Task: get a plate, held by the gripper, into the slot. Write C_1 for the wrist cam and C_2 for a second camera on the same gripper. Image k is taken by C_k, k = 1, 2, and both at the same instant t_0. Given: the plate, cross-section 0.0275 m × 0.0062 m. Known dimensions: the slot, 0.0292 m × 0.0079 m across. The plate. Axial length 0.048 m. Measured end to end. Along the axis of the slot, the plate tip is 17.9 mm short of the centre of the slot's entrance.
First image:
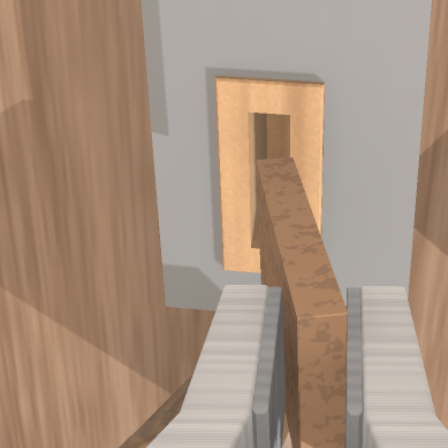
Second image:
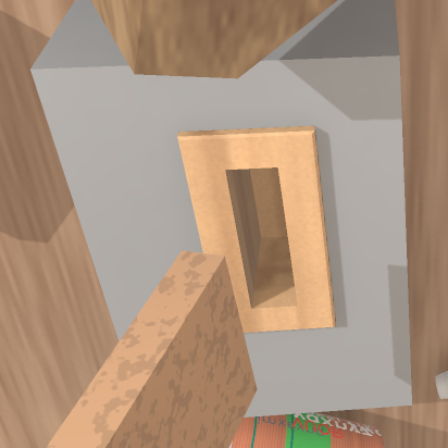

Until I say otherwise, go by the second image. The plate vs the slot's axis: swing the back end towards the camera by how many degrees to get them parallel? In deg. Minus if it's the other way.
5
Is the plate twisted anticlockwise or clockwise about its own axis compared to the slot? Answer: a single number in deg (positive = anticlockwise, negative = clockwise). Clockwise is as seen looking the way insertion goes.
1
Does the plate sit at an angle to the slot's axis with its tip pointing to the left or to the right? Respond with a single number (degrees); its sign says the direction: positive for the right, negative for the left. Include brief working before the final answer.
Tip at (222, 323)
20 mm back along its center line: (157, 437)
If it were straight, that would be at (202, 437)
The difference has a component of 45.1 px to the left
At about 8.23 px/mm, that's 45.1 / 8.23 = 5.5 mm
Its back end leans asin(5.5 / 20) = 16° that way, so its tip points to the right
Final answer: 16
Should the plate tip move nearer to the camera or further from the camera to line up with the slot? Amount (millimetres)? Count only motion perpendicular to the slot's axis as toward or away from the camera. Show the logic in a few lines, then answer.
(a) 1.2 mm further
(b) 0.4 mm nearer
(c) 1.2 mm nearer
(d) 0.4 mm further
The second image: tip at (222, 323), slot at (263, 242)
The first image: tip at (276, 230), slot at (269, 184)
Let g be the gap along the axis, d the offset away from the second image's camera, and s the offset to the right in the second image
s ≈ -4.2 mm
In the second image it looks 12.3 mm out along the axis: 0.64 g + 0.77 d + 0.02 s = 12.3
In the first image it looks 7.0 mm out along the axis: 0.47 g - 0.88 d + 0.08 s = 7.0
Solving: g = 17.9 mm, d = 1.2 mm
Final answer: c
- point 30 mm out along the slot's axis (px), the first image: (237, 264)
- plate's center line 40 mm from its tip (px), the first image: (313, 367)
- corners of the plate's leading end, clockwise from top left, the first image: (255, 159), (292, 156), (295, 295), (261, 298)
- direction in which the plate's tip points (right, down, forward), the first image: [-0.17, -0.47, 0.86]
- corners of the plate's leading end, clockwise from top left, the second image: (182, 249), (225, 254), (257, 388), (219, 382)
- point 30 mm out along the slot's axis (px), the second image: (244, 385)
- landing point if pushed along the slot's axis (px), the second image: (236, 244)
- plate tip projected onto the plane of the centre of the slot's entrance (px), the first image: (292, 185)
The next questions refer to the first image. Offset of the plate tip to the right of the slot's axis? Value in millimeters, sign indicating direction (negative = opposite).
4.1
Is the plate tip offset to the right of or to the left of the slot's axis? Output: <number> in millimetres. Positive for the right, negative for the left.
4.1
